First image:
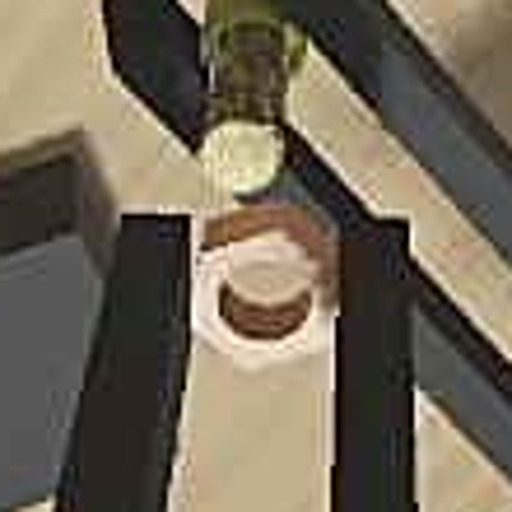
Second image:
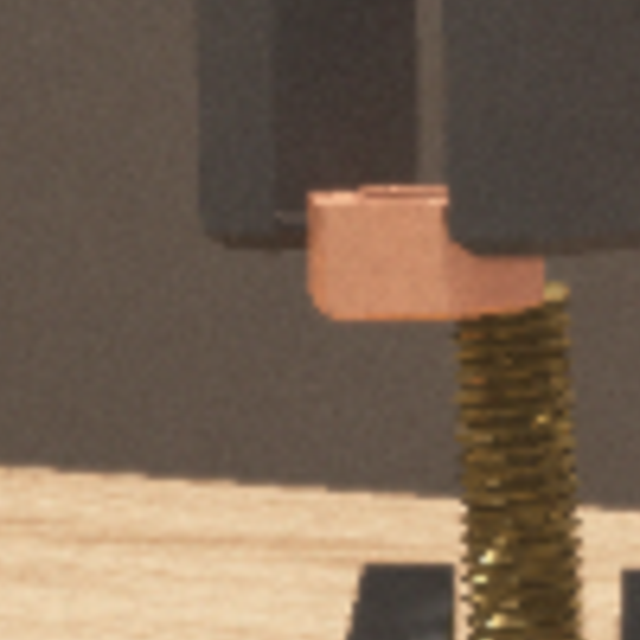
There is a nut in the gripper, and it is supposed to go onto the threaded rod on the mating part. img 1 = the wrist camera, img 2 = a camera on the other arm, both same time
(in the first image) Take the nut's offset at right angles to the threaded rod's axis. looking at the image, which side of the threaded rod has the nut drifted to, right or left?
right

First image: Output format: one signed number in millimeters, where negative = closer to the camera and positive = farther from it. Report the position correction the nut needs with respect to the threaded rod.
-7.9
